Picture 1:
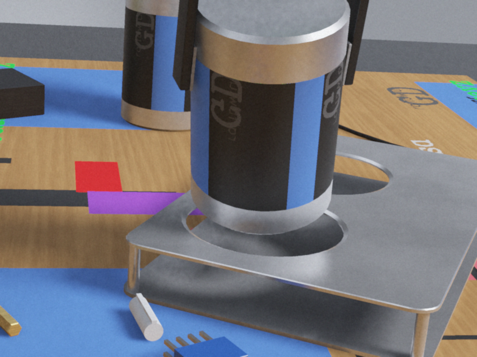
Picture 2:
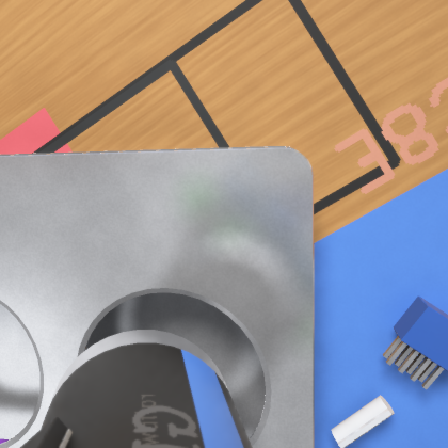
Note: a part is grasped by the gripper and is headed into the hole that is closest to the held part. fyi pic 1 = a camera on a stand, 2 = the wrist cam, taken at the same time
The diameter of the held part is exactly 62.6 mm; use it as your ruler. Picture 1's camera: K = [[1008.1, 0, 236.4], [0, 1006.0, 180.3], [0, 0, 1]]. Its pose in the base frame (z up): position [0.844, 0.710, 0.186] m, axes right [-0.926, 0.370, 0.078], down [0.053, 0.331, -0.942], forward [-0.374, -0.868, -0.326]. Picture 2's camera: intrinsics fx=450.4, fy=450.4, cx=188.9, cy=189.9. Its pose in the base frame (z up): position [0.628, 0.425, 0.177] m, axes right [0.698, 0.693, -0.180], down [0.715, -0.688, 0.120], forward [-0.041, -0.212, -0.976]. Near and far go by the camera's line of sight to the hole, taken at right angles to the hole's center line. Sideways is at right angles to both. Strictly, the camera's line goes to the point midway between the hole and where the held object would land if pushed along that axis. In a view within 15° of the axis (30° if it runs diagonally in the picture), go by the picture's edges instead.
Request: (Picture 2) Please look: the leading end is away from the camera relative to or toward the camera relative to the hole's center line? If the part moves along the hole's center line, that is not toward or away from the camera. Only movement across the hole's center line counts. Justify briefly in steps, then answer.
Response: Picture 2: leading end at [141, 415], hole at [169, 384]
Picture 1: leading end at [260, 193], hole at [265, 223]
Let g be the gap along the axis, d the offset away from picture 2's camera, and s the offset to the right in picture 2
s ≈ -4.7 mm
In picture 2 it looks 12.8 mm out along the axis: 0.54 g + 0.84 d + 0.02 s = 12.8
In picture 1 it looks 13.1 mm out along the axis: 0.93 g + 0.24 d - 0.27 s = 13.1
Solving: g = 10.5 mm, d = 8.6 mm
Answer: Away
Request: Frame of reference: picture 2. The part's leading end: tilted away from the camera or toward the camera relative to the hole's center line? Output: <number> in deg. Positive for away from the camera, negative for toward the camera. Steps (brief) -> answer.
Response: Leading end at [141, 415]
10 mm back along its center line: [142, 431]
If it were straight, that would be at [133, 433]
The difference has a component of 4.9 px toward the camera
At about 2.7 px/mm, that's 4.9 / 2.7 = 1.8 mm
Its tail end leans asin(1.8 / 10) = 10° that way, so its leading end points away from the camera
Answer: 10
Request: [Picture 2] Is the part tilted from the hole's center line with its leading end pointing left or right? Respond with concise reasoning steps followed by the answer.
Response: Leading end at [141, 415]
10 mm back along its center line: [142, 431]
If it were straight, that would be at [133, 433]
The difference has a component of 7.4 px right
At about 3.07 px/mm, that's 7.4 / 3.07 = 2.4 mm
Its tail end leans asin(2.4 / 10) = 14° that way, so its leading end points left
Answer: Left
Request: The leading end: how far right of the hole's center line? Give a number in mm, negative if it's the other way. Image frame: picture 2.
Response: -4.7
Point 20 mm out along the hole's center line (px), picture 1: [269, 180]
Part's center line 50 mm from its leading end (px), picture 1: [265, 97]
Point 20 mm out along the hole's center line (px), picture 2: [155, 418]
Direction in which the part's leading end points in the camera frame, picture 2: [-0.11, -0.05, 0.99]
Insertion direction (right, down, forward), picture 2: [0.18, -0.12, 0.98]
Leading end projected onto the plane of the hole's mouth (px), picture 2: [149, 398]
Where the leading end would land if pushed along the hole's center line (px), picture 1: [258, 214]
